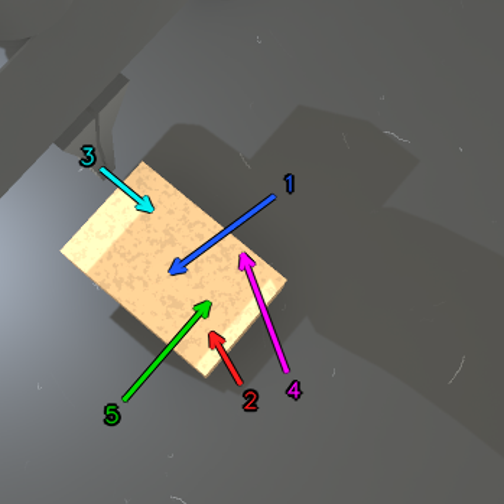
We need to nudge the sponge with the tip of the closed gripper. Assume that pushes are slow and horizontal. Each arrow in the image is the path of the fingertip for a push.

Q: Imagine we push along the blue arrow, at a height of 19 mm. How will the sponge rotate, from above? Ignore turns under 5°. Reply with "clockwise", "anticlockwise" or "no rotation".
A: no rotation
